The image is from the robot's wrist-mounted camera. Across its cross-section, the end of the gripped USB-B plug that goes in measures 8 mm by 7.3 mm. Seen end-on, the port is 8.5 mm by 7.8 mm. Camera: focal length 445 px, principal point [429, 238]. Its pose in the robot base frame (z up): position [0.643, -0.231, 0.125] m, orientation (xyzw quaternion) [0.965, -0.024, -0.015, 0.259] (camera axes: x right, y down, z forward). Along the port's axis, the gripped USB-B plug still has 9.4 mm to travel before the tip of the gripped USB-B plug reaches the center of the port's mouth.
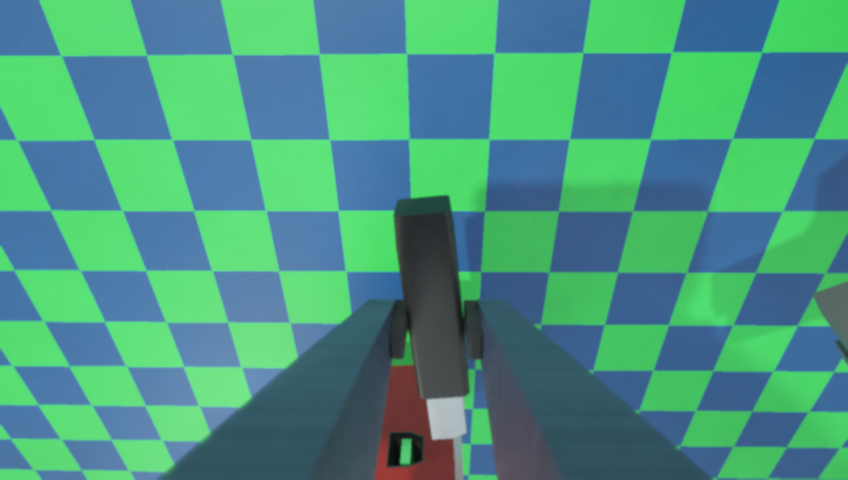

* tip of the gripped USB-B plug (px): [449, 424]
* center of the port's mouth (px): [405, 449]
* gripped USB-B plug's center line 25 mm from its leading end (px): [437, 330]
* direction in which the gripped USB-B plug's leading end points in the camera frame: [0.11, 0.92, 0.39]
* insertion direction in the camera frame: [0.05, 0.86, 0.50]
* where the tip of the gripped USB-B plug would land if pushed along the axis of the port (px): [450, 451]
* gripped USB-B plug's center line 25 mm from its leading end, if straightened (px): [445, 339]

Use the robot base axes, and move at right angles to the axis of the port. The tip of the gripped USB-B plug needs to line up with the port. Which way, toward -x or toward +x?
-x

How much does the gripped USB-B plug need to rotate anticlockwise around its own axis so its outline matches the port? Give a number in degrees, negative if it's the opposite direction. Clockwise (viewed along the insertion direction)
0

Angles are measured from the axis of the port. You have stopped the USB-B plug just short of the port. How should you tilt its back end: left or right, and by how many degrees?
Right, 3°

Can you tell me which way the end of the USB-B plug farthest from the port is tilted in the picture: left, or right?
Left

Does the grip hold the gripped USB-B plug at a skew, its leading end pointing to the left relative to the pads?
no

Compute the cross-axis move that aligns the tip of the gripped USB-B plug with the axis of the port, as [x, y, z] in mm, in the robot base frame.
[-10.5, 0.0, -0.8]

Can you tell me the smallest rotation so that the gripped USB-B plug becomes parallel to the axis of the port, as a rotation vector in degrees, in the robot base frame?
[7, 0, -3]

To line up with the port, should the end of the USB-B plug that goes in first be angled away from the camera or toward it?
away

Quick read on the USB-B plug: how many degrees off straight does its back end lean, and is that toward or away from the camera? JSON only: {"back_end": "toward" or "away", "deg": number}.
{"back_end": "away", "deg": 7}

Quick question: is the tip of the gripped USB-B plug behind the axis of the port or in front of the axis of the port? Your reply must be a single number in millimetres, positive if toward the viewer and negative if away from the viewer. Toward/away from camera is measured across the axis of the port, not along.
+1.9

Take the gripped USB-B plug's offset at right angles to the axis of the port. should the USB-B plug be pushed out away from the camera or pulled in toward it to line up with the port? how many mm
pushed out away from the camera, 1.9 mm

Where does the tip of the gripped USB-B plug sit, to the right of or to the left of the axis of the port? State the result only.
right

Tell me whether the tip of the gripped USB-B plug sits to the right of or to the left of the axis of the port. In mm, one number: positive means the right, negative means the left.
+10.4
